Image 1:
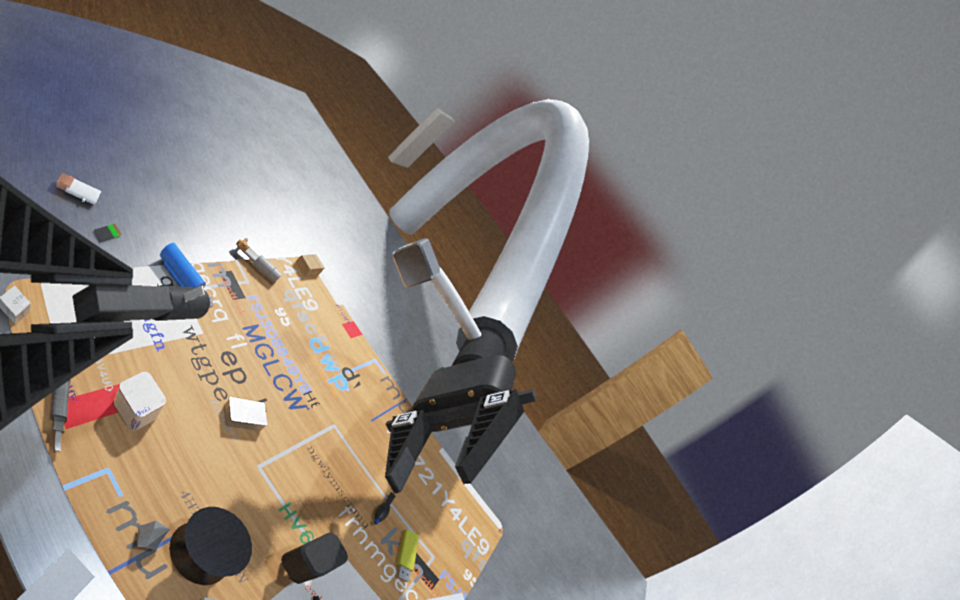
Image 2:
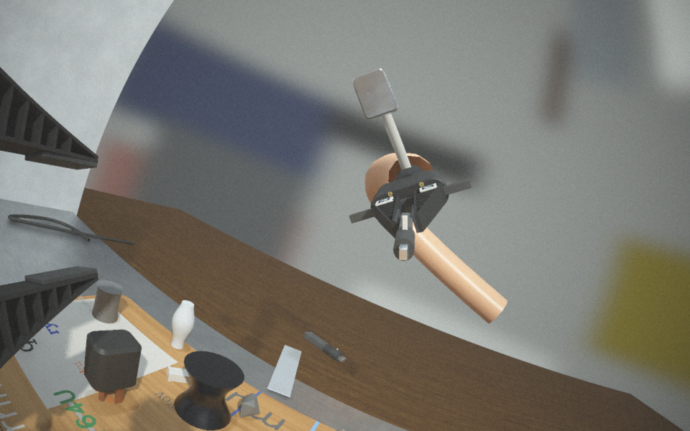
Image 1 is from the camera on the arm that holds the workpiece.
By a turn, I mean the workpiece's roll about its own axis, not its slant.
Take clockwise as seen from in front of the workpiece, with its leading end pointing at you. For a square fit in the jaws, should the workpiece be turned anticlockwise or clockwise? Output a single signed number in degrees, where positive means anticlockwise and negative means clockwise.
17
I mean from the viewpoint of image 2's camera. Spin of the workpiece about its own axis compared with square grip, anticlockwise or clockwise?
Clockwise
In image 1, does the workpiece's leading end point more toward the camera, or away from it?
Away
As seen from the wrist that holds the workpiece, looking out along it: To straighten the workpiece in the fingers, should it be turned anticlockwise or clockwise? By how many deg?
Clockwise, 17 degrees
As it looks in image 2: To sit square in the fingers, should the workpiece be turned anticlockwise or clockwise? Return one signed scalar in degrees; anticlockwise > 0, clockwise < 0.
17
